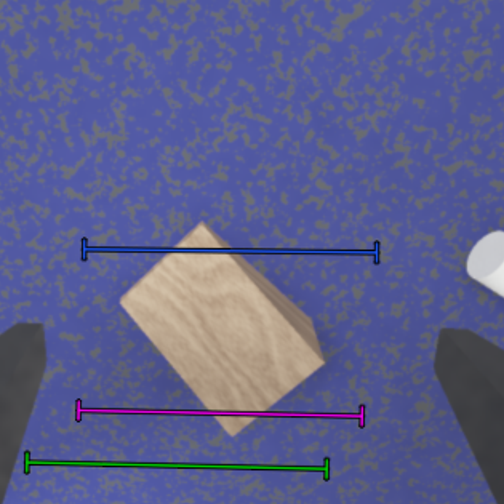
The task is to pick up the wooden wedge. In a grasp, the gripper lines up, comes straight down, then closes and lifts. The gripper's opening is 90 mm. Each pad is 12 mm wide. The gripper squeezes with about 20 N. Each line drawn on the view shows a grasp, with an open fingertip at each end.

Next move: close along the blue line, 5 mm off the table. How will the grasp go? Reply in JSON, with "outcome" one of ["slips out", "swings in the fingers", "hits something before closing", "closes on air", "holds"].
{"outcome": "slips out"}
